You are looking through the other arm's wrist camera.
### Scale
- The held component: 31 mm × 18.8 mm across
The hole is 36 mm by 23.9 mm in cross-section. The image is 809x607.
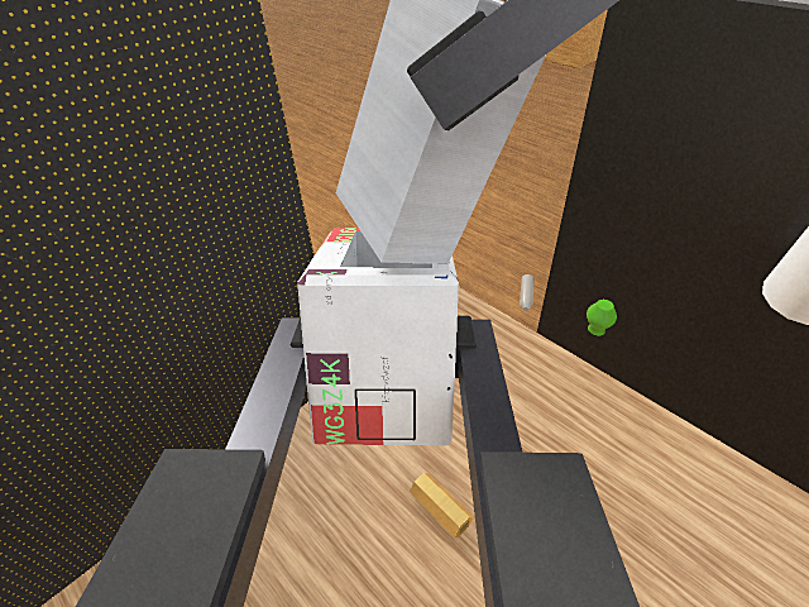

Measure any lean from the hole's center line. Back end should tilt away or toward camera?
away
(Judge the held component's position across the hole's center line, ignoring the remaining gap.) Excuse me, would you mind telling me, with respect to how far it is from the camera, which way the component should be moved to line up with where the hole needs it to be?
Farther from the camera
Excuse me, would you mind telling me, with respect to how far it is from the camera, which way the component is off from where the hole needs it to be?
Too near the camera
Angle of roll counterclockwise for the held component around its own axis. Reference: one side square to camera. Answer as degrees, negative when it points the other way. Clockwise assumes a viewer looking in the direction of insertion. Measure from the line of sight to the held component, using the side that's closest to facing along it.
34
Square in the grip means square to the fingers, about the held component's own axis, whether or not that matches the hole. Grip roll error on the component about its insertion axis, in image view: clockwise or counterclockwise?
counterclockwise
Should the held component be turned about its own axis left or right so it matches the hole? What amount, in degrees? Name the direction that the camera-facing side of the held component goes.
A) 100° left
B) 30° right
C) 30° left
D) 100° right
C
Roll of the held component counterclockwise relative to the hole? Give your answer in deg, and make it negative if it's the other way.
30
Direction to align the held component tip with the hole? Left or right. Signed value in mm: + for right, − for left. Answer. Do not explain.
0.6
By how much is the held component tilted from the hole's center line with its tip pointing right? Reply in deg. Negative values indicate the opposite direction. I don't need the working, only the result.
-19
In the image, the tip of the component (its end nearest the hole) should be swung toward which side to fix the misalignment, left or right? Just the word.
right
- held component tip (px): (389, 228)
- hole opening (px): (391, 247)
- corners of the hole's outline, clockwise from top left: (355, 231), (432, 231), (438, 267), (339, 267)
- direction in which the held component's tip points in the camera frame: [-0.33, 0.76, 0.56]
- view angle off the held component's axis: 64°
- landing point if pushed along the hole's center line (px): (389, 255)
